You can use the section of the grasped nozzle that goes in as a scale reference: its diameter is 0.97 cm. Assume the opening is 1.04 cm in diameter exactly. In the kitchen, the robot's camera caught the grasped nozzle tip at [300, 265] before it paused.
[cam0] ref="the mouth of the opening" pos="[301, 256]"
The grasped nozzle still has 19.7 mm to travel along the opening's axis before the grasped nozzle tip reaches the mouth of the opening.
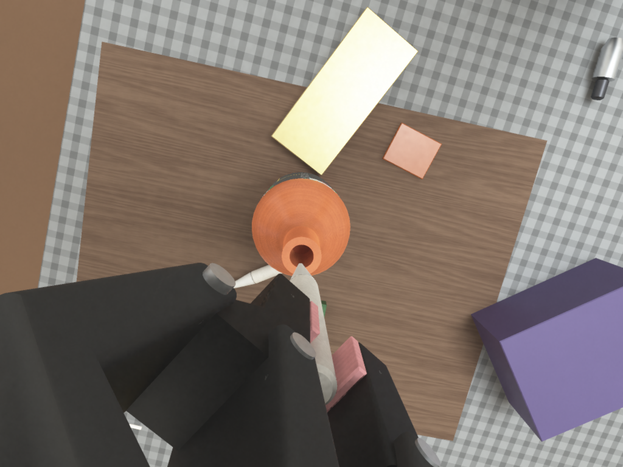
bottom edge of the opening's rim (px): [301, 268]
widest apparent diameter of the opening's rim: 24 px
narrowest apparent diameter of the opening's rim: 23 px
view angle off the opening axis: 14.4°
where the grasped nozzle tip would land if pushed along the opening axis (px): [300, 253]

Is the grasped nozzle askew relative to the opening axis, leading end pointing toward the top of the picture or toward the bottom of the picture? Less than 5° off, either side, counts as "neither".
neither

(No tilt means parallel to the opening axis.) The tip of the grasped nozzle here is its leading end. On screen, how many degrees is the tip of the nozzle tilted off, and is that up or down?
1.6°, up

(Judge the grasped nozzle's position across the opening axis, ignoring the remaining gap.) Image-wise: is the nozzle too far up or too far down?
Too far up
